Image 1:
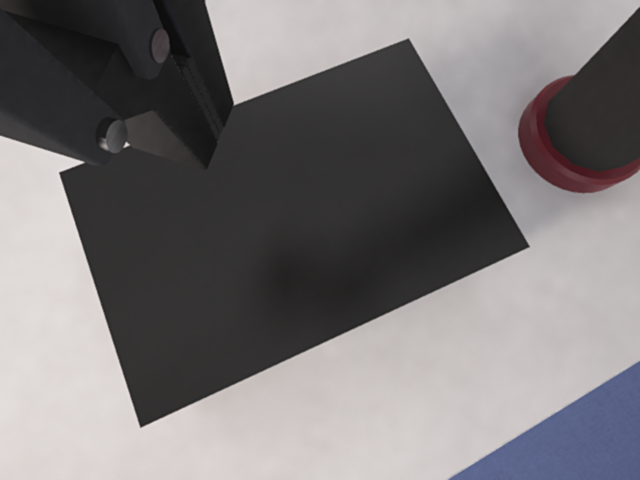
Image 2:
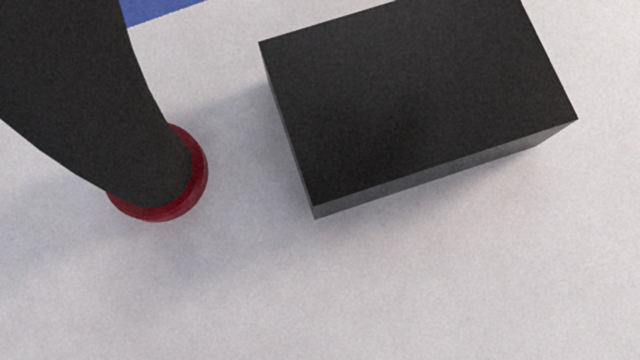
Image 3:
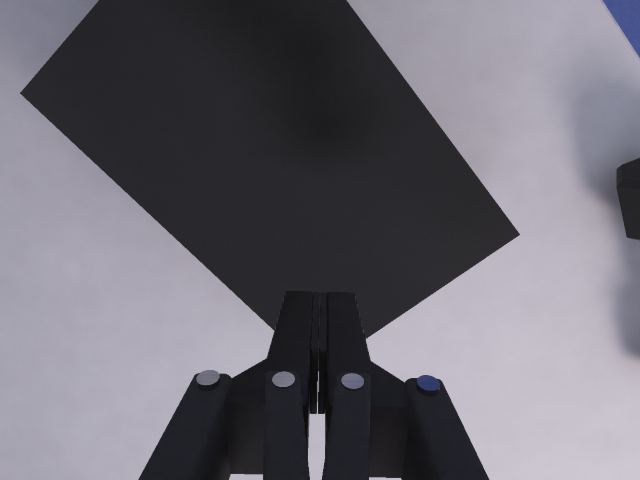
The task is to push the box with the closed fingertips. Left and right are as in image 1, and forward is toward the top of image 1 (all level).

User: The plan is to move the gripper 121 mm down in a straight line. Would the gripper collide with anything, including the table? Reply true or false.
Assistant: true
